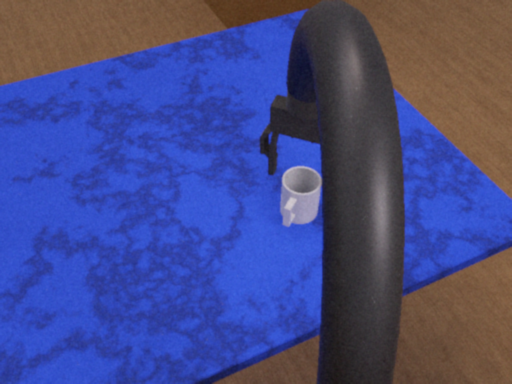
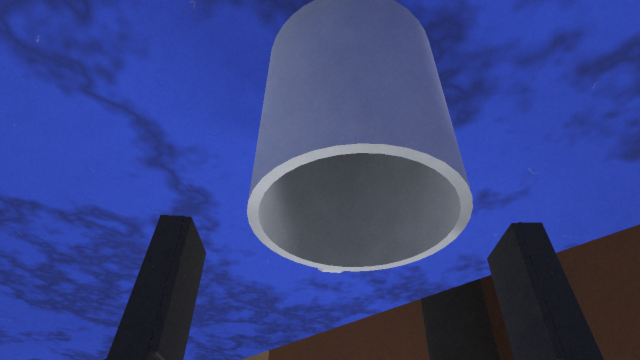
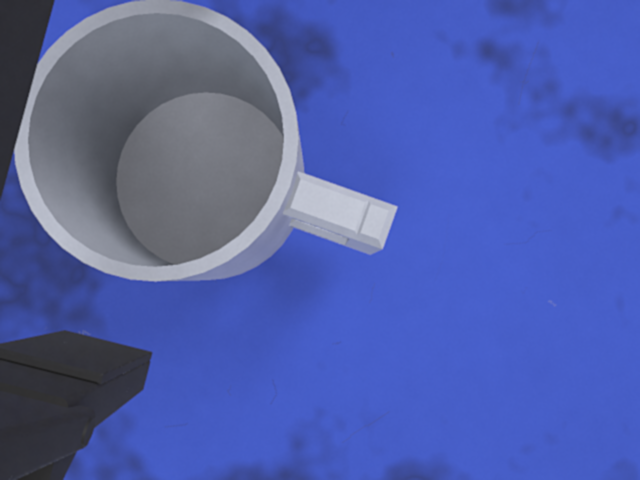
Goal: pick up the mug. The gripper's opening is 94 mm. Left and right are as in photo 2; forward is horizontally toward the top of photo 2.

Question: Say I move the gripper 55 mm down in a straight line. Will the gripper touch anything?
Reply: No
